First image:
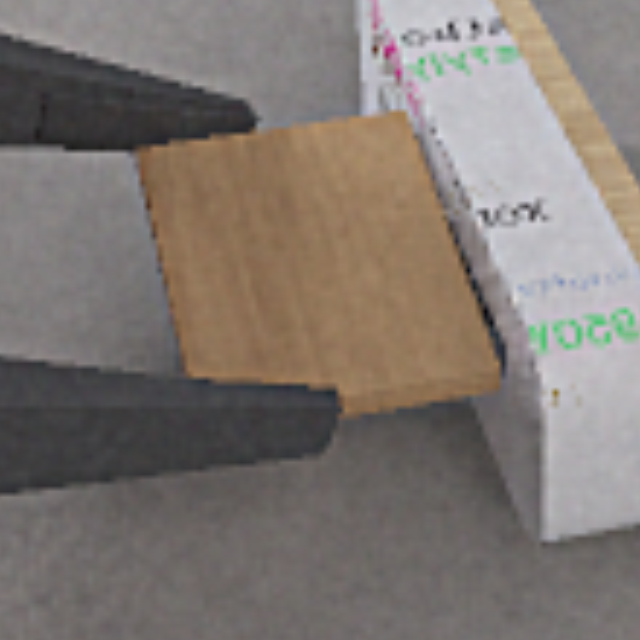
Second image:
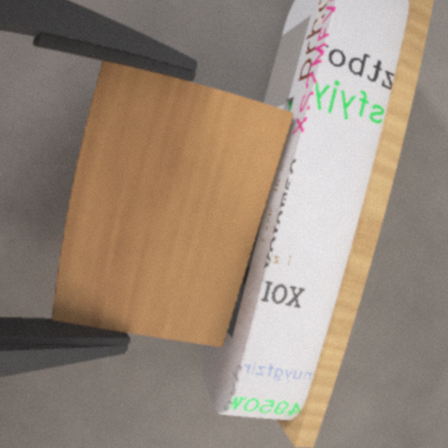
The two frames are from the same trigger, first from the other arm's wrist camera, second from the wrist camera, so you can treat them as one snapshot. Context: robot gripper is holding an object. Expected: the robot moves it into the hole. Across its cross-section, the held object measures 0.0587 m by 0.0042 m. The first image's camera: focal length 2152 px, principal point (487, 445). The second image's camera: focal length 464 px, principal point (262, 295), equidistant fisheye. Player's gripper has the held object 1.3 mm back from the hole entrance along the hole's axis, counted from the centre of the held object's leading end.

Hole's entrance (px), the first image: (454, 246)
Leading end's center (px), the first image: (451, 242)
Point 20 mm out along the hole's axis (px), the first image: (324, 267)
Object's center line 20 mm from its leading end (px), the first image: (319, 263)
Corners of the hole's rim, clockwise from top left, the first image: (408, 130), (505, 346), (505, 379), (409, 161)
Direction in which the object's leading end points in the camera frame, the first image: [0.97, -0.17, 0.19]
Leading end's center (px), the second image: (253, 233)
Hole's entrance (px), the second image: (258, 217)
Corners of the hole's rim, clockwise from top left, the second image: (285, 99), (294, 96), (232, 338), (226, 330)
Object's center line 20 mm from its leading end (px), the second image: (170, 215)
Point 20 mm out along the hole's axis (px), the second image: (178, 198)
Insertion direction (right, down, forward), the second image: [0.92, 0.17, 0.35]
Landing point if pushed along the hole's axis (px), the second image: (259, 235)
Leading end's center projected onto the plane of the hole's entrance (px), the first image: (459, 240)
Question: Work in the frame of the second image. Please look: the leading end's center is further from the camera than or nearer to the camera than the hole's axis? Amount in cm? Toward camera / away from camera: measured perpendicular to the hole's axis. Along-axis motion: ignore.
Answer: Nearer, 0.35 cm
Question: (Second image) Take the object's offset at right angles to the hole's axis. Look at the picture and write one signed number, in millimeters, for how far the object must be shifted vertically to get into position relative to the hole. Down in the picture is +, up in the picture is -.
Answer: -4.2 mm
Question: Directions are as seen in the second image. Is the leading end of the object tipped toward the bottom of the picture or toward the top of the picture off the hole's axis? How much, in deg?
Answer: 0 degrees
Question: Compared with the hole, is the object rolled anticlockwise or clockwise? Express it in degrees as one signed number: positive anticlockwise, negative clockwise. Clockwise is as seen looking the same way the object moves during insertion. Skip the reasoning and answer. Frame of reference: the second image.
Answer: -8
